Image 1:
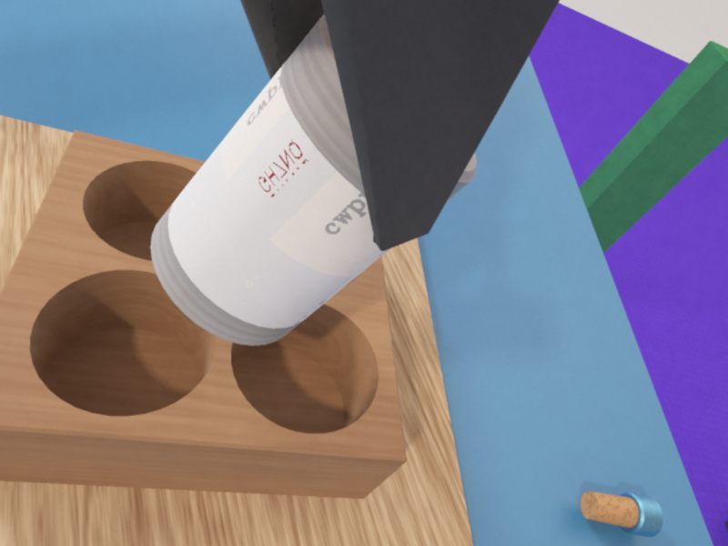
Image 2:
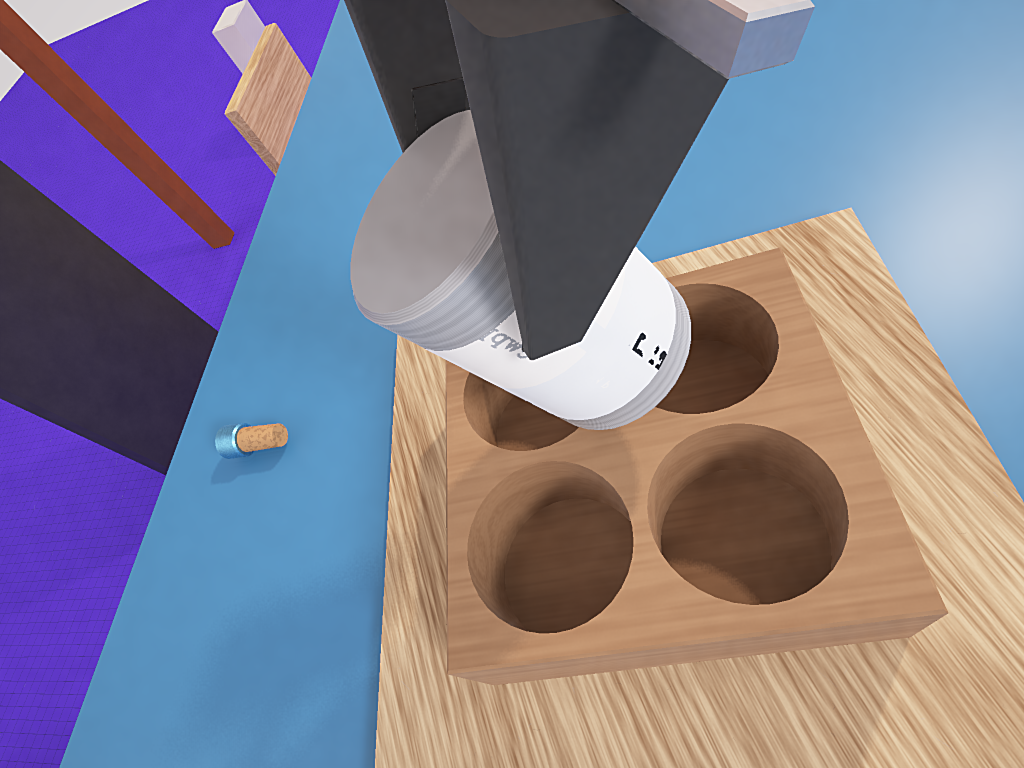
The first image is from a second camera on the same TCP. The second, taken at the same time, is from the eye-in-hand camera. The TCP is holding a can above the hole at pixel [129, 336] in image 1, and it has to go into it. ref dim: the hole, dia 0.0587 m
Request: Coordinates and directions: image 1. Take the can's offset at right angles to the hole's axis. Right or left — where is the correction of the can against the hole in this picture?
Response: Left

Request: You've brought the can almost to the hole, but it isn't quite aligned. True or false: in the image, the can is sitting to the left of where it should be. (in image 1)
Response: False

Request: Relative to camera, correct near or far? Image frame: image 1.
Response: Near

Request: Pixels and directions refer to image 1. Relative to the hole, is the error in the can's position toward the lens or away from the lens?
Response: Away from the lens

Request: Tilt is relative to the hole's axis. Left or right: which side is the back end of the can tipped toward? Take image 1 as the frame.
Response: Right

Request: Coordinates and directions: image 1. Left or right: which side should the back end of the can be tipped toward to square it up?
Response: Left

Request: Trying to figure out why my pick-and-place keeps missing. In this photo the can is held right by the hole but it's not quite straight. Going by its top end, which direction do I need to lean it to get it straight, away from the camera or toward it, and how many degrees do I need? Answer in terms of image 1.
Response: Toward the camera, 4°
